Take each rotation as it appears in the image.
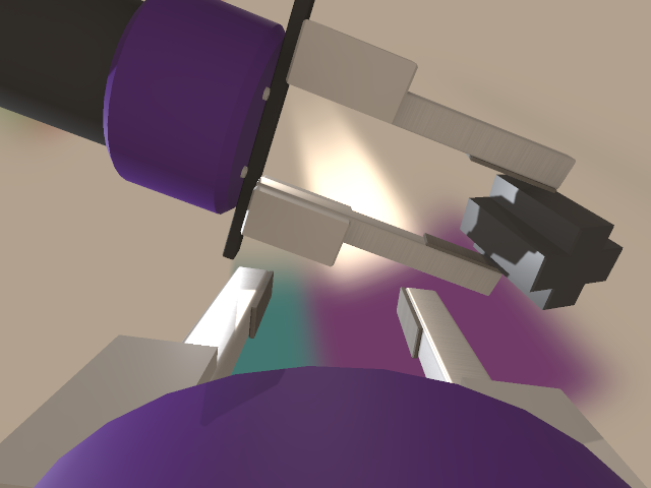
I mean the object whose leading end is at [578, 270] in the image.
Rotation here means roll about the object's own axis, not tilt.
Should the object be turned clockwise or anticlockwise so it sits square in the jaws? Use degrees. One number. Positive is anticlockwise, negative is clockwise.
-15
